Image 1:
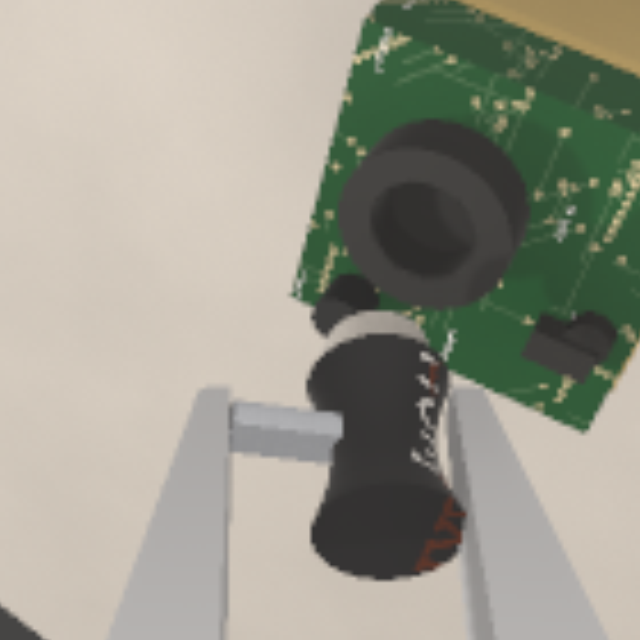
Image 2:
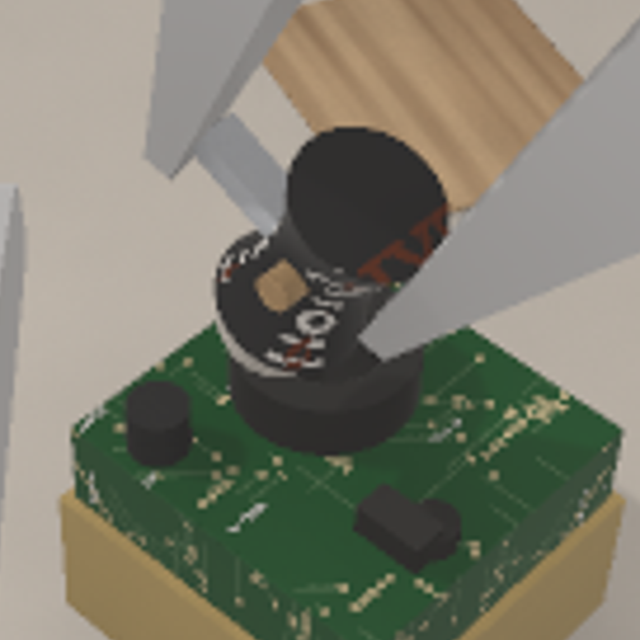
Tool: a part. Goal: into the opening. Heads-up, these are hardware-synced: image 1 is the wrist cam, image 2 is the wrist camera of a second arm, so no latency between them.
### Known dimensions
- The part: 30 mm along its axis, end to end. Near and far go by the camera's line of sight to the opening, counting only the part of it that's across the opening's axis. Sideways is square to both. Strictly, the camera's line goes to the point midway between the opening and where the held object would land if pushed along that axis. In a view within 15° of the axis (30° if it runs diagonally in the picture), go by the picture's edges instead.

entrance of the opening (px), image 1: (422, 232)
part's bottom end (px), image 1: (375, 347)
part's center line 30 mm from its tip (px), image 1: (389, 530)
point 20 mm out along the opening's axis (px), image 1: (364, 318)
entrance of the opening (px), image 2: (327, 338)
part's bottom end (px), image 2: (271, 324)
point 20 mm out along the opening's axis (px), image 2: (333, 218)
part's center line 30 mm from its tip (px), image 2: (367, 205)
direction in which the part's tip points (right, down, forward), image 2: [-0.35, 0.41, 0.84]
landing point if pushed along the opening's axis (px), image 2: (269, 391)
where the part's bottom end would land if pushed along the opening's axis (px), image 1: (406, 299)
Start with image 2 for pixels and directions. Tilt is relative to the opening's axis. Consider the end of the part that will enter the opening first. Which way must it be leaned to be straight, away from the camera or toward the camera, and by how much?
Toward the camera, 17°
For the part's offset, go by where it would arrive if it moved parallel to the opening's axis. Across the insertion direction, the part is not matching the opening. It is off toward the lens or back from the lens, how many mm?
Toward the lens, 9.1 mm.
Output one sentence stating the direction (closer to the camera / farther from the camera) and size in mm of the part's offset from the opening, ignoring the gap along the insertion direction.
The part is 9.1 mm closer to the camera.
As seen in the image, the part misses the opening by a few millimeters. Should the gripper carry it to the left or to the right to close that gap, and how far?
To the right, 6.6 mm
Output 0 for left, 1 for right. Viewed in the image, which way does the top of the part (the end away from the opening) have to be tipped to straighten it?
0
